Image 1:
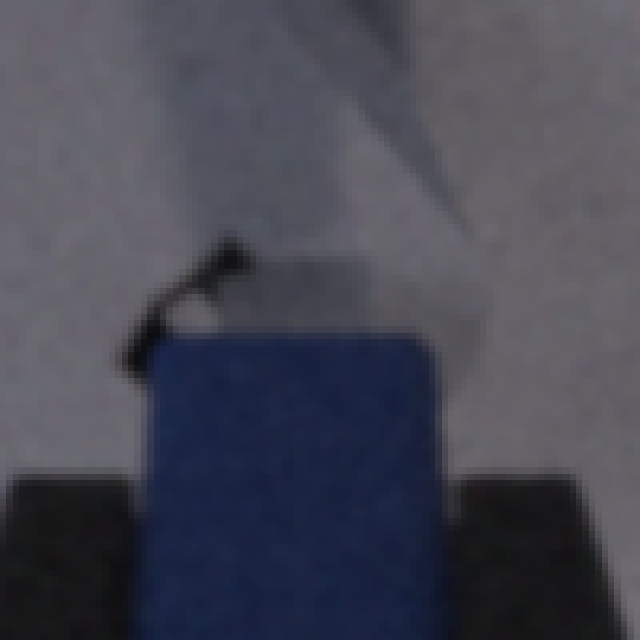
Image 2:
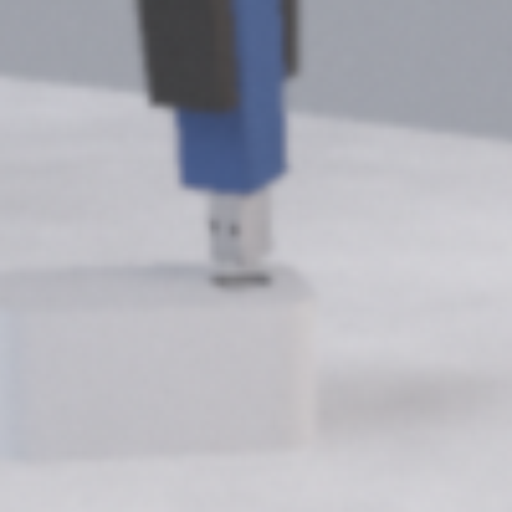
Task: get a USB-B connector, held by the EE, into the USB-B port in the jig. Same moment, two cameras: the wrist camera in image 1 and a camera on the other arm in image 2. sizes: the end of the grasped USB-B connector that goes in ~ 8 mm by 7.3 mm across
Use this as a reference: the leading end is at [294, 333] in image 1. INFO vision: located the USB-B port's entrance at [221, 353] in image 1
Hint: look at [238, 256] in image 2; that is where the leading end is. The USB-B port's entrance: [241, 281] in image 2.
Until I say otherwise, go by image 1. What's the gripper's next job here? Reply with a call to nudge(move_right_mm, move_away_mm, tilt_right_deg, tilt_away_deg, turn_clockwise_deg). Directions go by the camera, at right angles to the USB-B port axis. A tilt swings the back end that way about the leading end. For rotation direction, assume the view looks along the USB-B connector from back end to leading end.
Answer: nudge(-3.7, 1.5, 8, 1, -38)
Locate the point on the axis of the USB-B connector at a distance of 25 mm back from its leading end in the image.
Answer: [294, 602]
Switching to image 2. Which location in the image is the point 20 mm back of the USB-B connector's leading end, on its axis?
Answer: [231, 129]
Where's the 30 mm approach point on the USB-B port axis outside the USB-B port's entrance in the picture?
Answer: [242, 82]
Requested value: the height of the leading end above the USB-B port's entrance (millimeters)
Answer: 3 mm
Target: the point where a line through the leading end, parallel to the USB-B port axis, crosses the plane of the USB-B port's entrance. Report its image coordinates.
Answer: [238, 275]
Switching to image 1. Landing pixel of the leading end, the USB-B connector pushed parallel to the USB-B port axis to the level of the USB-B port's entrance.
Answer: [285, 306]
